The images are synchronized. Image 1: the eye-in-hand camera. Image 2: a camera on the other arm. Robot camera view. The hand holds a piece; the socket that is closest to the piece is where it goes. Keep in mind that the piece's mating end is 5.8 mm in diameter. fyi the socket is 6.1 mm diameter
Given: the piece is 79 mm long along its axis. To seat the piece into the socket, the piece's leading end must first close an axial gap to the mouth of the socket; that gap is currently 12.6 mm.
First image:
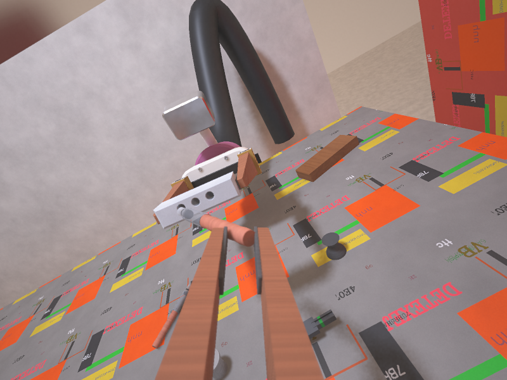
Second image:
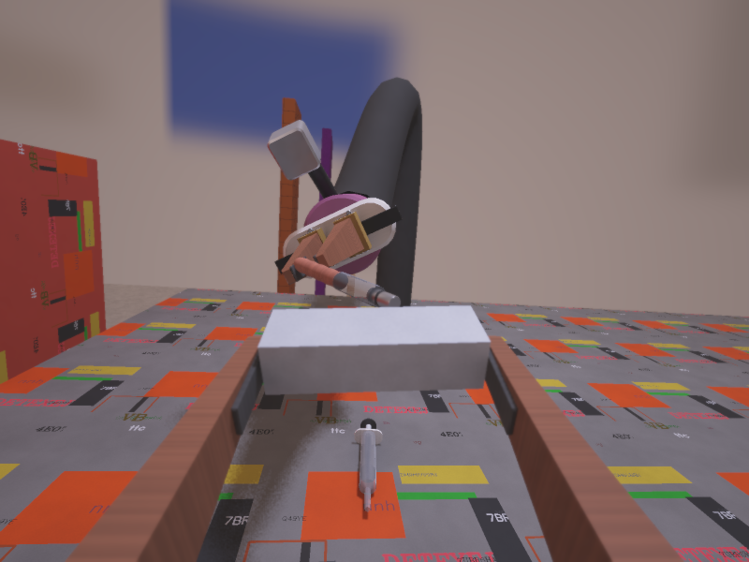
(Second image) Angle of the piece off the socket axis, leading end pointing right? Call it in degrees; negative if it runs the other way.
+35

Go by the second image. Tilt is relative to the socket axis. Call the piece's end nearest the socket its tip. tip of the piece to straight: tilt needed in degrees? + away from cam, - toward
+2°

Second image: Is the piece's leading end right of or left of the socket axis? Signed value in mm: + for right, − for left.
-3.1

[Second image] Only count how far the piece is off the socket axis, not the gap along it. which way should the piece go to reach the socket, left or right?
right
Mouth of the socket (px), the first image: [181, 208]
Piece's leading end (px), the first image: [181, 211]
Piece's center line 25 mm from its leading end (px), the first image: [196, 217]
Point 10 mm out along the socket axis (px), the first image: [178, 212]
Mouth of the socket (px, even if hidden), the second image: [407, 322]
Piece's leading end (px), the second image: [394, 303]
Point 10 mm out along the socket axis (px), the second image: [404, 307]
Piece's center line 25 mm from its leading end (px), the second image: [356, 287]
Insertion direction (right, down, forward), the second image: [0.04, 0.43, -0.90]
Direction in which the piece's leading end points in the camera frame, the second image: [0.59, 0.22, -0.78]
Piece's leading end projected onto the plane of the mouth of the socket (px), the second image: [398, 322]
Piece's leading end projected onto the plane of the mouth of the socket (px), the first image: [185, 206]
